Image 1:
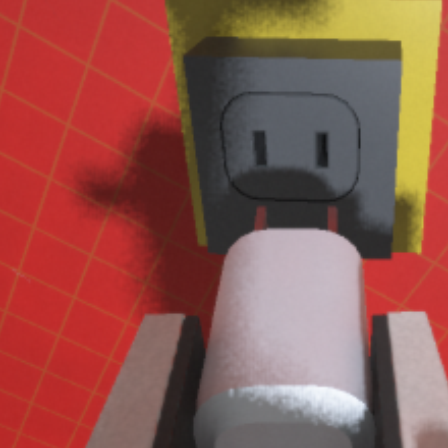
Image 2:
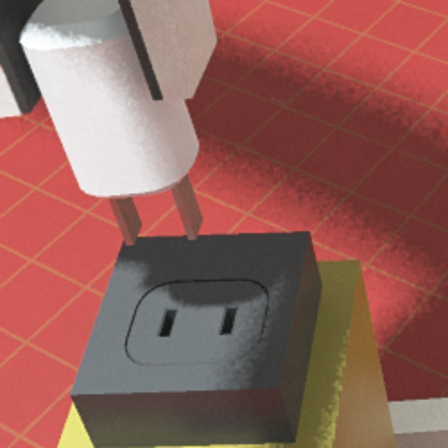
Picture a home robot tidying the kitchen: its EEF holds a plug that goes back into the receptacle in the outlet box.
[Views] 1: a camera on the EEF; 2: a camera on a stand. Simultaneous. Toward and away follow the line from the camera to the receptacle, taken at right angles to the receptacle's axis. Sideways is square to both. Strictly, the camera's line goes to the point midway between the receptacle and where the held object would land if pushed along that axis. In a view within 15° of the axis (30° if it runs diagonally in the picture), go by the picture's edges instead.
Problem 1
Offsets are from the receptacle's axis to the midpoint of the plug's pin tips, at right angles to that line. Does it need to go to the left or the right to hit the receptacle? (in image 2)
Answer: right

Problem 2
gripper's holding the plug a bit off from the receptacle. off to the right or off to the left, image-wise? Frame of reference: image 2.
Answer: to the left

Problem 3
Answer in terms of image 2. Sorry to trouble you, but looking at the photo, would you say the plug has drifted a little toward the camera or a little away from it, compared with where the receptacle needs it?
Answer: away

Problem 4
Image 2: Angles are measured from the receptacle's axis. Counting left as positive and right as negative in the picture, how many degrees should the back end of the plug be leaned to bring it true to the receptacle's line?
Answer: -1.5°

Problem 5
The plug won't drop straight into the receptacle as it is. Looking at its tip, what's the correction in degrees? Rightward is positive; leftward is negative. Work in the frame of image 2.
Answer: -1.5°

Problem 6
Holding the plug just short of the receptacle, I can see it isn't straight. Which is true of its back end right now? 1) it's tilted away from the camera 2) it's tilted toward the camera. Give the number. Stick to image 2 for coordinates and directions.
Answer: 1
